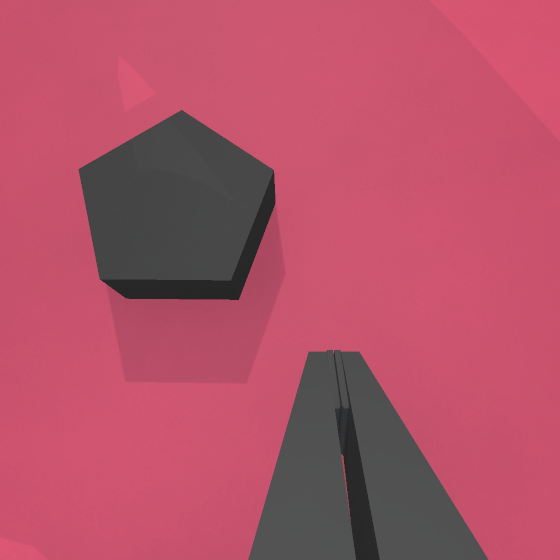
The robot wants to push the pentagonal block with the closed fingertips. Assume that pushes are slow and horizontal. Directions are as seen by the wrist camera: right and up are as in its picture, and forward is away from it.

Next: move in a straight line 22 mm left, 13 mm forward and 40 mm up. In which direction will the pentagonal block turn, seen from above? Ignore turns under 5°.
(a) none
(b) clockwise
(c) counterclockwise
c

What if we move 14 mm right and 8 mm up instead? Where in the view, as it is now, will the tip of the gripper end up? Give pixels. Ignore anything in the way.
[396, 335]

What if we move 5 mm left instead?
[310, 373]
